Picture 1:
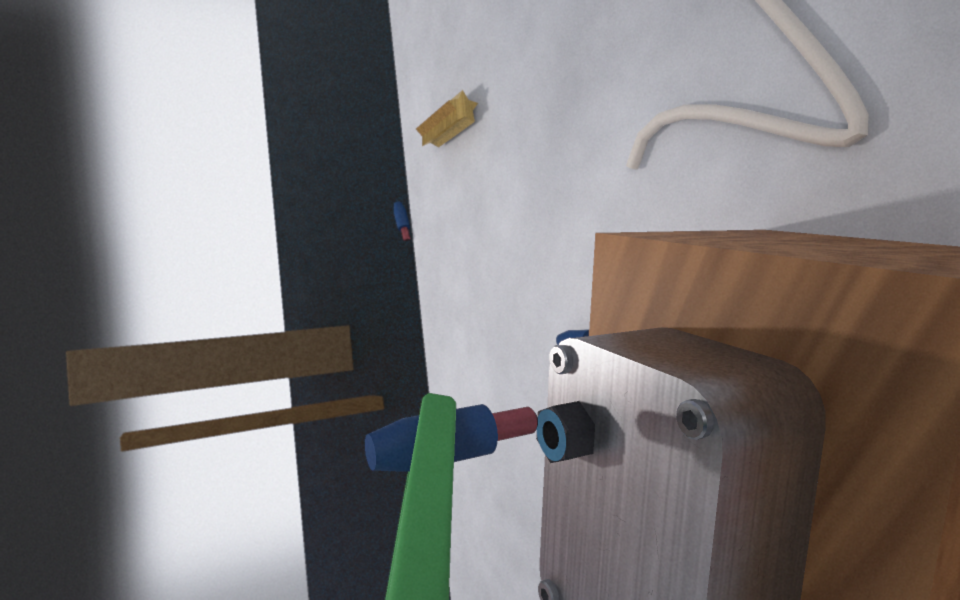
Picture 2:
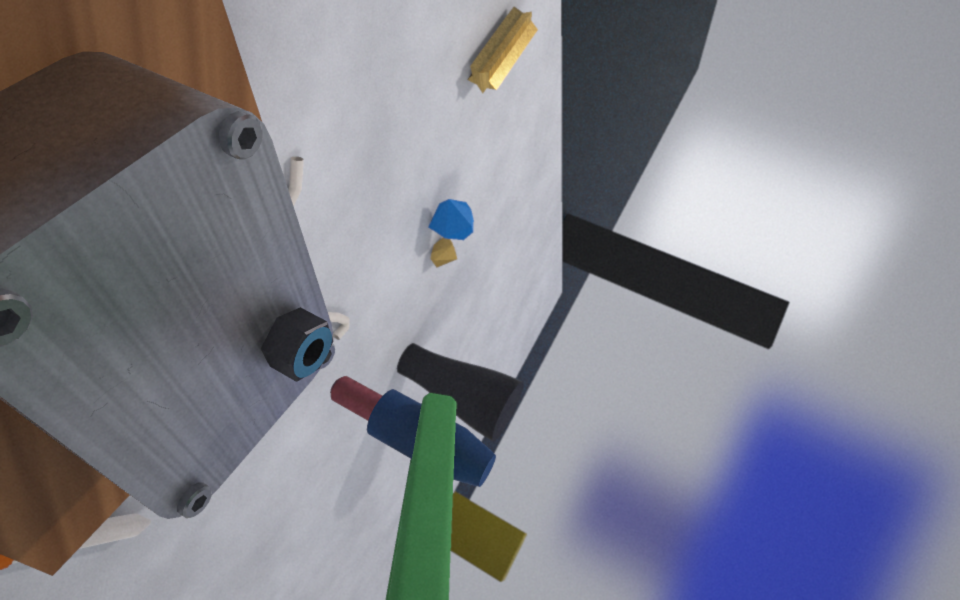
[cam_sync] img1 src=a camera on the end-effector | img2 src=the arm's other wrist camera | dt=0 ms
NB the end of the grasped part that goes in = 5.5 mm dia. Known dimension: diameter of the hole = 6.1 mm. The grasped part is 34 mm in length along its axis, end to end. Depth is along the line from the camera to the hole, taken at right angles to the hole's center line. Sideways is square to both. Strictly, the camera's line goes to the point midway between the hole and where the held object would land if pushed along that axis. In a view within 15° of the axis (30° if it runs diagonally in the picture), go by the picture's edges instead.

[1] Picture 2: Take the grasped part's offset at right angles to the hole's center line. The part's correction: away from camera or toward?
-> Toward the camera.
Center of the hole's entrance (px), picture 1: (550, 435)
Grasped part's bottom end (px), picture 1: (532, 419)
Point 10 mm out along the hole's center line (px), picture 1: (510, 443)
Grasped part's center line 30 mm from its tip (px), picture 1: (392, 447)
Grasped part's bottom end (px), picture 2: (336, 386)
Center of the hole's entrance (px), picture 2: (313, 352)
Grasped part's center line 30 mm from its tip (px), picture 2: (467, 459)
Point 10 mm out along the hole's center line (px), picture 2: (354, 375)
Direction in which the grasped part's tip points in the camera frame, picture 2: [-0.87, -0.40, 0.30]
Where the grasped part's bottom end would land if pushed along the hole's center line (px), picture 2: (313, 373)
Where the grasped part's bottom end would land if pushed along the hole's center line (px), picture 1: (556, 414)
